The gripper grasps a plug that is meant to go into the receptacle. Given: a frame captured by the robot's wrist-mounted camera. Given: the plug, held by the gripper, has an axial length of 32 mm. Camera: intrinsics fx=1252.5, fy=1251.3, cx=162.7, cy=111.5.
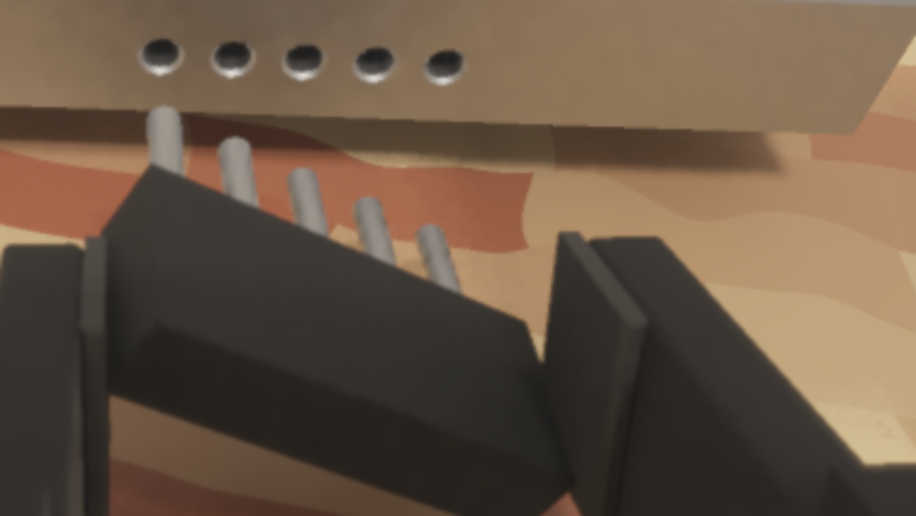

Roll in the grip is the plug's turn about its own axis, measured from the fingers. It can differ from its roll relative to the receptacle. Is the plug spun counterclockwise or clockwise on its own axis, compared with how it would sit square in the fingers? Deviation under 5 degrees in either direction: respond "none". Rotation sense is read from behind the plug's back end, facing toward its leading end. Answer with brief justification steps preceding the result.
Across its leading end, its midline runs from (150, 113) to (440, 240)
Square in the fingers, that would run from (127, 182) to (474, 177)
So it's rolled about 29° clockwise
Answer: Clockwise

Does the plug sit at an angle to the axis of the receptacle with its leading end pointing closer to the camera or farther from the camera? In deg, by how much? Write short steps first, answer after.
Leading end at (301, 179)
30 mm back along its center line: (348, 417)
If it were straight, that would be at (341, 442)
The difference has a component of 21.7 px closer to the camera
At about 6.69 px/mm, that's 21.7 / 6.69 = 3.2 mm
Its back end leans asin(3.2 / 30) = 6° that way, so its leading end points farther from the camera
Answer: Farther, 6 degrees

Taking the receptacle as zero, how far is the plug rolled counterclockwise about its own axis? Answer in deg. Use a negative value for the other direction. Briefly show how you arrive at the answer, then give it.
Across its leading end, its midline runs from (150, 113) to (440, 240)
Matched to the receptacle, that would run from (127, 174) to (472, 185)
So it's rolled about 26° clockwise
Answer: -26

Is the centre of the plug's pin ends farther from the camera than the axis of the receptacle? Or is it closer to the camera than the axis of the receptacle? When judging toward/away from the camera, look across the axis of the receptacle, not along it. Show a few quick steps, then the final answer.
Leading end at (301, 179), receptacle at (304, 61)
Gap along the axis ≈ 18.5 mm
Pushed straight in, it lands at (283, 59)
Its miss has a component of 5.4 px closer to the camera
Scale that way ≈ 6.74 px/mm
Offset = 5.4 / 6.74 = 0.8 mm
Answer: Closer

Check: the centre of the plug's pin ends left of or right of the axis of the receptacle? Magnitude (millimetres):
Left, 2.2 mm

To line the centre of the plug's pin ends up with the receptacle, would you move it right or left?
Right

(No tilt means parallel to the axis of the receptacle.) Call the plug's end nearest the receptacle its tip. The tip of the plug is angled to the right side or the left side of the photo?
It is angled to the left side.

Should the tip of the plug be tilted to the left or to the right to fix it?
The tip should be tilted to the right.

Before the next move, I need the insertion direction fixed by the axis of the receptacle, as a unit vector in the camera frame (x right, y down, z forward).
[-0.03, -0.68, 0.73]

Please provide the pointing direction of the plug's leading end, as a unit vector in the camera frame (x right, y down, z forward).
[-0.04, -0.60, 0.80]
